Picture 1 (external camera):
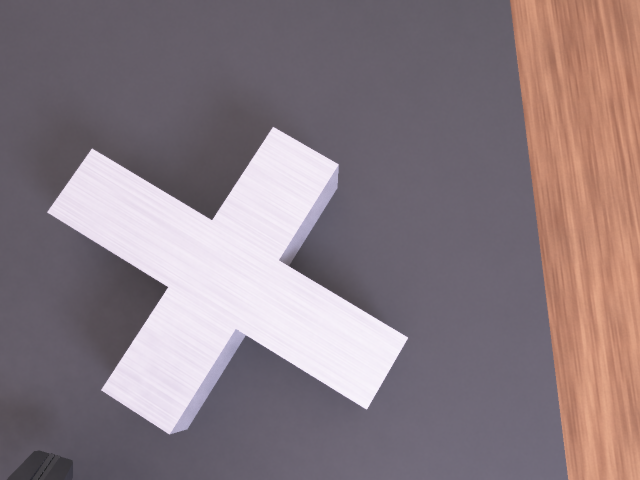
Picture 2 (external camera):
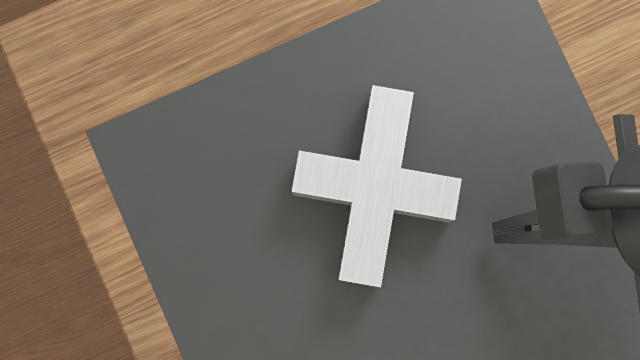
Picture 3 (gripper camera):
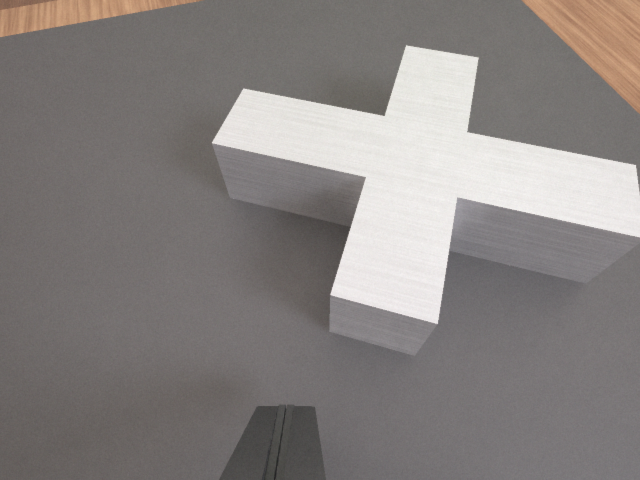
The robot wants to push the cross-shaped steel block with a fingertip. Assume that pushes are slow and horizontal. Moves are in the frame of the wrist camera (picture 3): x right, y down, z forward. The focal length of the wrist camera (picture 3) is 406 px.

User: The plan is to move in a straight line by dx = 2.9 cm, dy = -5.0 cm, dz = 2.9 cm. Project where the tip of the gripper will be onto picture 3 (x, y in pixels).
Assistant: [381, 229]

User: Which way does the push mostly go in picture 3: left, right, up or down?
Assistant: up

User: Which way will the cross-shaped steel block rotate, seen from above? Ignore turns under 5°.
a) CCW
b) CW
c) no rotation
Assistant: c
